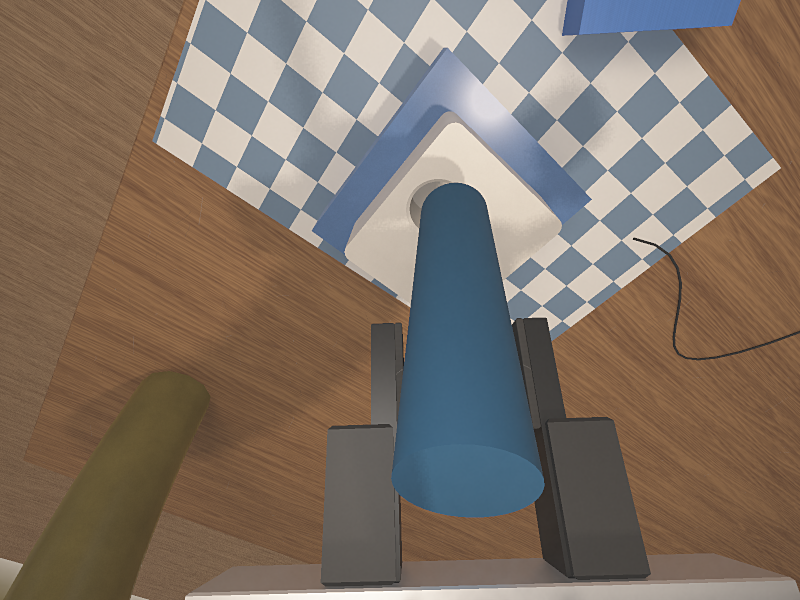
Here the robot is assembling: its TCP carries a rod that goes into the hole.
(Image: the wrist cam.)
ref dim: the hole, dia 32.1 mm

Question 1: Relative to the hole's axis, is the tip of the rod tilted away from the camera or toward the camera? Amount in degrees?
Toward, 3.9 deg
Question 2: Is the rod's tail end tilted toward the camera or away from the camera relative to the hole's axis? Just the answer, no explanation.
Away
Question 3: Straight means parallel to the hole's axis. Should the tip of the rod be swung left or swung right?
It should be swung left.
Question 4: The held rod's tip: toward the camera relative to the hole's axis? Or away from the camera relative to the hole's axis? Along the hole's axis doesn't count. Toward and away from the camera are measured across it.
Toward
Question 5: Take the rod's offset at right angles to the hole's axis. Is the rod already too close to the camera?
Yes
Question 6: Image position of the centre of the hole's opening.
(437, 210)
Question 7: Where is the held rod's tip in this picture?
(453, 214)
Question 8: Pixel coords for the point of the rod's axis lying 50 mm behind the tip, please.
(456, 273)
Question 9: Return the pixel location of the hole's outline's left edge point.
(410, 215)
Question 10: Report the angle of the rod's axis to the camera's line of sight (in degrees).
25.7 deg
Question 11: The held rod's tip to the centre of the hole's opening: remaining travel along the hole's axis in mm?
37 mm
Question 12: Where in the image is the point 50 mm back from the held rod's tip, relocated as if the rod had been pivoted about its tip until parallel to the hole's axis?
(463, 264)
